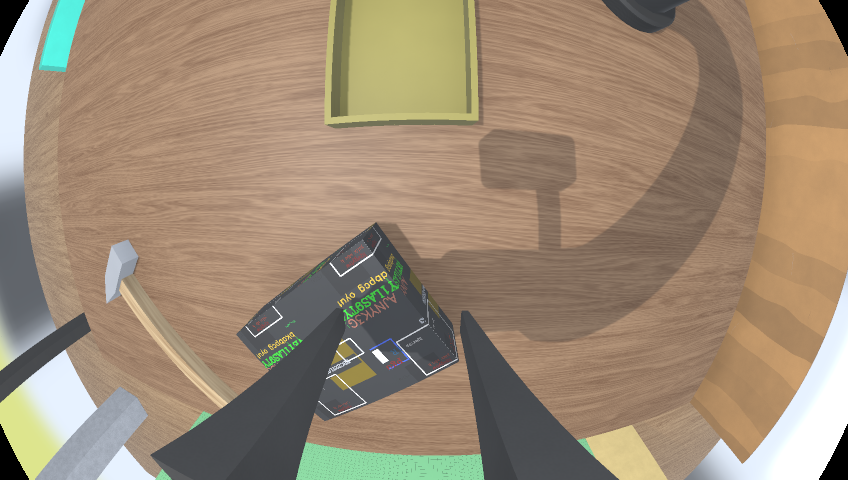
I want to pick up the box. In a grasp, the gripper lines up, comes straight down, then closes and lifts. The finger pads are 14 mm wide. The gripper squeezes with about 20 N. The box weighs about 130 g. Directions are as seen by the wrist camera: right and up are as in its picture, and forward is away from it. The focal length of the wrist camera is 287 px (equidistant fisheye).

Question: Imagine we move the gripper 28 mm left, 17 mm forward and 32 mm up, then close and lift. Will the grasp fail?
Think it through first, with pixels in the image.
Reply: Open fingertips: [306, 256] and [408, 258]
Their height above the table: 34 mm
Way in: clear.
The fingers overlap it by 12 mm from their tips.
They meet a corner or a slope.
That's too steep for friction to hold.
Answer: Yes
